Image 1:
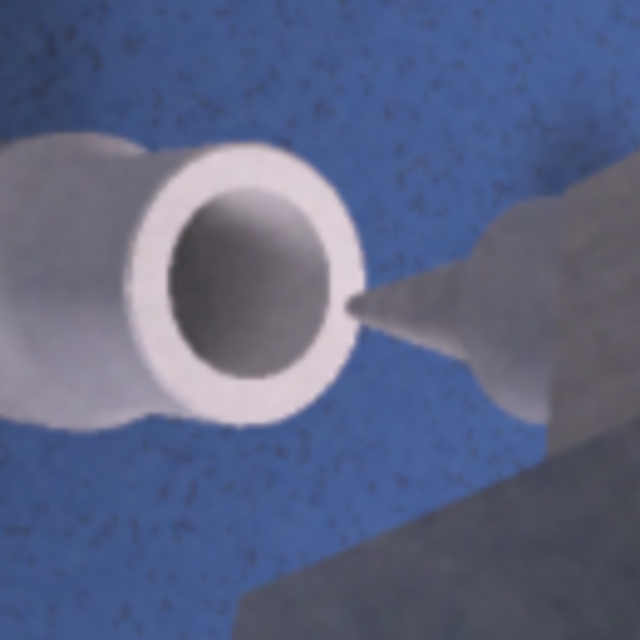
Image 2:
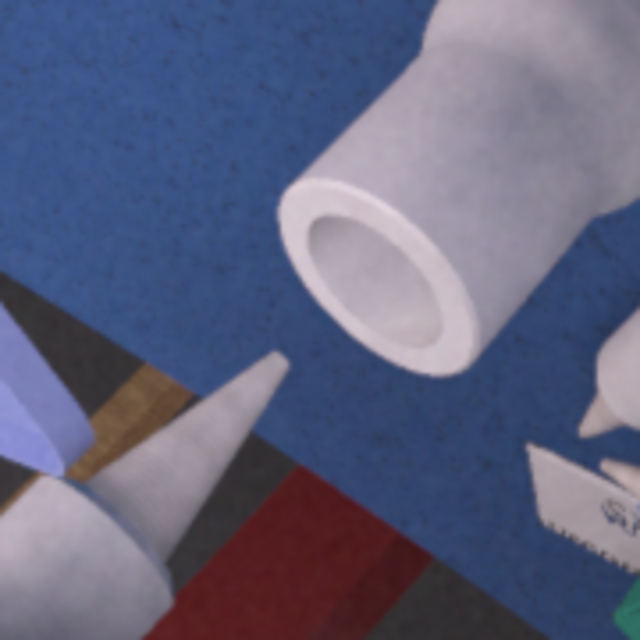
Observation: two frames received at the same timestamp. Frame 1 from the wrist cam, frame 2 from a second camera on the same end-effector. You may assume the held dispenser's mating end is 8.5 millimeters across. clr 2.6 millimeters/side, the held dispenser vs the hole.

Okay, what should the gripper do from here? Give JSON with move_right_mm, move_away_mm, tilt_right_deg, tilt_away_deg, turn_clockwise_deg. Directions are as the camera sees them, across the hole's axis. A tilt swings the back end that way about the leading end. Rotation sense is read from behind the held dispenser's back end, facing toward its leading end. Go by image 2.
{"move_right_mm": 1.2, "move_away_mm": 1.6, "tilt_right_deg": 0, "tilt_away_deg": 0, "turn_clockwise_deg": 0}
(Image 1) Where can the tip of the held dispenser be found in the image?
x=355, y=307
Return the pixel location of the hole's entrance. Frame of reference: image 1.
x=251, y=283
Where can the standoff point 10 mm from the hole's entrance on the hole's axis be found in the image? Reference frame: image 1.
x=329, y=284
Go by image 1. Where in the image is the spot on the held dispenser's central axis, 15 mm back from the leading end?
x=498, y=309
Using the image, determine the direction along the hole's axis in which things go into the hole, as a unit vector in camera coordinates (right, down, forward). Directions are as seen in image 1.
[-0.71, 0.09, 0.69]
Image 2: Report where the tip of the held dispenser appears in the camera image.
x=280, y=360
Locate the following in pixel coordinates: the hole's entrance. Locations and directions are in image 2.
x=373, y=282
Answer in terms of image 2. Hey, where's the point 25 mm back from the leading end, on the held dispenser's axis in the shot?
x=53, y=595
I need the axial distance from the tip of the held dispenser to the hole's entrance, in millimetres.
11 mm
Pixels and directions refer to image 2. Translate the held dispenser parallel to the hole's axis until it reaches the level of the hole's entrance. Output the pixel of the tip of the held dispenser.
x=369, y=265
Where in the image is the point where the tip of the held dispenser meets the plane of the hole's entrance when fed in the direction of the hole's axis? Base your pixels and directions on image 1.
x=266, y=305
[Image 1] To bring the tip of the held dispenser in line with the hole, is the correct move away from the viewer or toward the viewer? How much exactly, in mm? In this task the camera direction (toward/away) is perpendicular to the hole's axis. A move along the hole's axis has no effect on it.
toward, 1 mm
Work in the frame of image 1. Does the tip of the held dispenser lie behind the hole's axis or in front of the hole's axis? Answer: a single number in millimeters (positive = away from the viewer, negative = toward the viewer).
1
